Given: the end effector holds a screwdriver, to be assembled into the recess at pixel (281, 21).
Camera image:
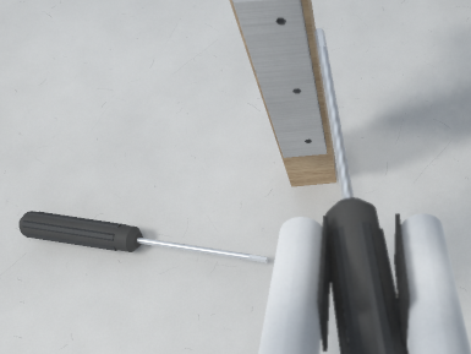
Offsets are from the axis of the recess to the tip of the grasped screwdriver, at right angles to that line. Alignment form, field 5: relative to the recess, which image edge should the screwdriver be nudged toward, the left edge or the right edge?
Left edge

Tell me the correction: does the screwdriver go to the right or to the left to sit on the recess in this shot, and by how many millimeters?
To the left, 13.5 millimeters

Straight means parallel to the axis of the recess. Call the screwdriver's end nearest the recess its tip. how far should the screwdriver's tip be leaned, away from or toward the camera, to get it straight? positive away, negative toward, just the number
-5°

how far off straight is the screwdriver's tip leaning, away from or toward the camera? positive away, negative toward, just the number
+5°

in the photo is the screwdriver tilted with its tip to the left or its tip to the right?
left
